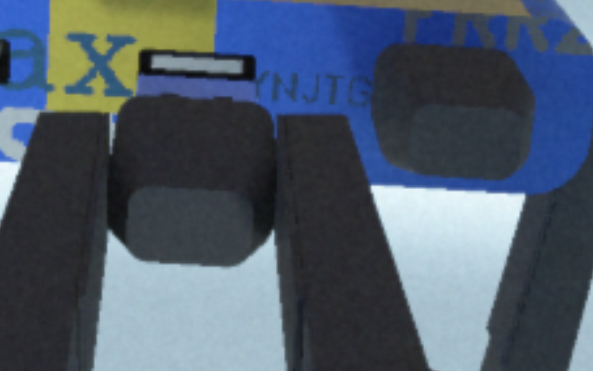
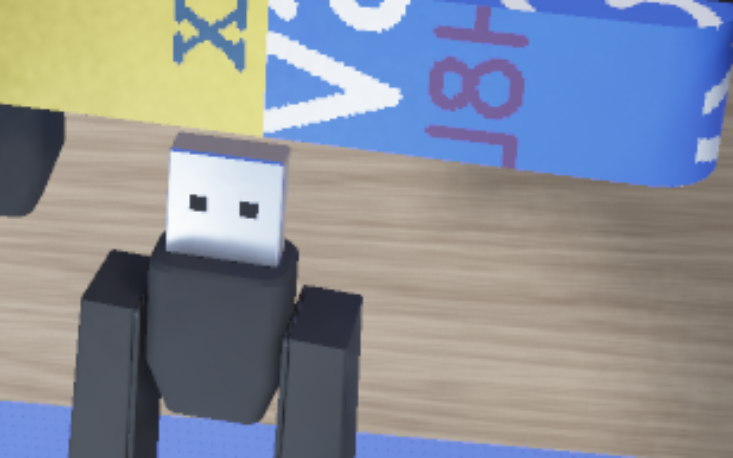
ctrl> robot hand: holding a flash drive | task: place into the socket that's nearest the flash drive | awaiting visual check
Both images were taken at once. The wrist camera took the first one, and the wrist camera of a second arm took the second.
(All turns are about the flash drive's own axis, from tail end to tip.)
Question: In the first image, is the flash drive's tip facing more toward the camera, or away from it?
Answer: Away
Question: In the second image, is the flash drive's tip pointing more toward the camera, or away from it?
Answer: Toward
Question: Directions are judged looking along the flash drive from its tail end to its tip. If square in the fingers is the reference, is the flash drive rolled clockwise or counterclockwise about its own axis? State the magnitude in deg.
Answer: Clockwise, 2.7°
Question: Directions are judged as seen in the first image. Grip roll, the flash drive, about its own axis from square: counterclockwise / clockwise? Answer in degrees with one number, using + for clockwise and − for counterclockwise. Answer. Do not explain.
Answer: 2.7
